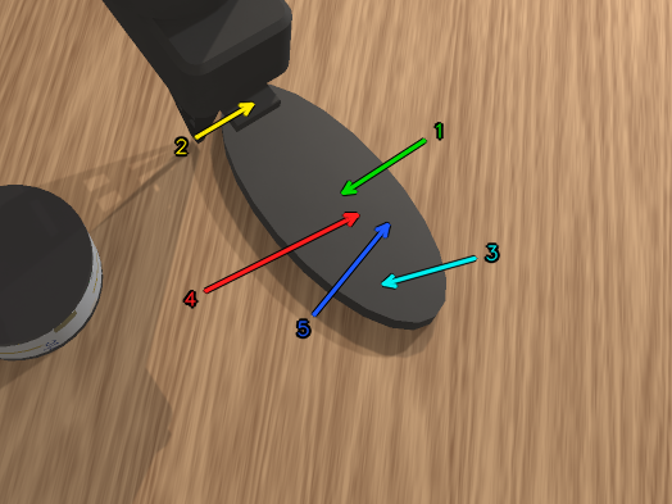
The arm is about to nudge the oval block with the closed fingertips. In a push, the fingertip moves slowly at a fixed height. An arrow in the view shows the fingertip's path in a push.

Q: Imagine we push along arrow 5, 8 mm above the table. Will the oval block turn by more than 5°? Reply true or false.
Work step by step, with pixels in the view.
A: The push goes from [314, 314] to [387, 224].
In the view, it goes mostly up.
The center of mass is at [328, 201].
The push's line passes right of the center of mass.
Pushing up, right of the center of mass, turns it counterclockwise.
Answer: true
